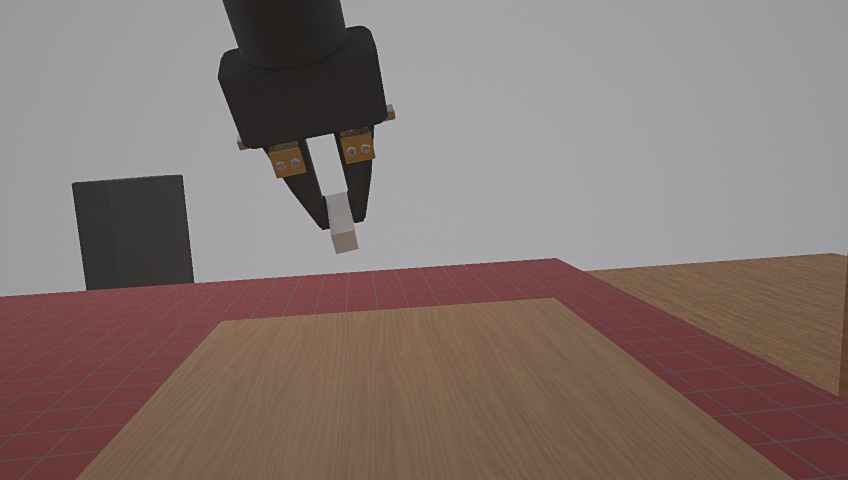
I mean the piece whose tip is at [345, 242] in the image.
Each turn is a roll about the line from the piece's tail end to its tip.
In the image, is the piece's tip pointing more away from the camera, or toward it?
Toward
